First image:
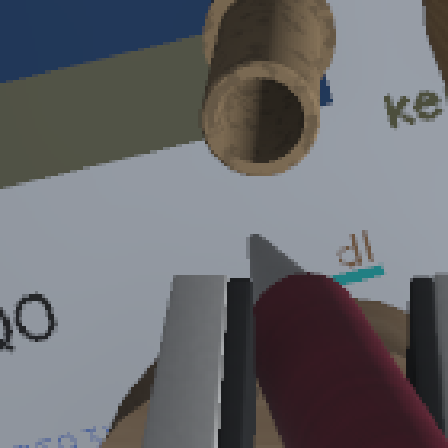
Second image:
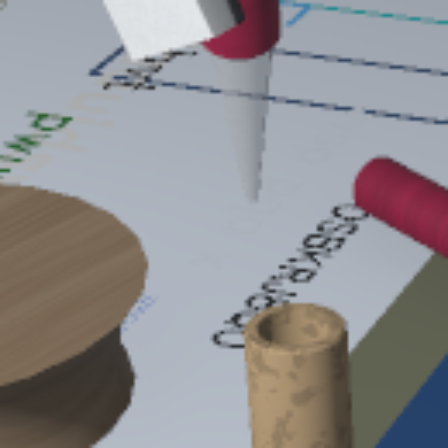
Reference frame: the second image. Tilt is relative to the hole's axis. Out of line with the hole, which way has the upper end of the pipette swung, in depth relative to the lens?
Toward the lens
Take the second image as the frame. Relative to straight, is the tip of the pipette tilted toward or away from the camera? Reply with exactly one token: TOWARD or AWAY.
AWAY
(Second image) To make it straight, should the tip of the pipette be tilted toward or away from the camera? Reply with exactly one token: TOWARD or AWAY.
TOWARD
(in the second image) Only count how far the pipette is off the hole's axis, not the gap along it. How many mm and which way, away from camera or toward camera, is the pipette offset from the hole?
3.6 mm away from the camera.
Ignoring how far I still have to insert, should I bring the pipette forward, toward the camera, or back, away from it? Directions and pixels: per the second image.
I should bring it forward.
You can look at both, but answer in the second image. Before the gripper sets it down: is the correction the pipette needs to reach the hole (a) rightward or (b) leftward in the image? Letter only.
a
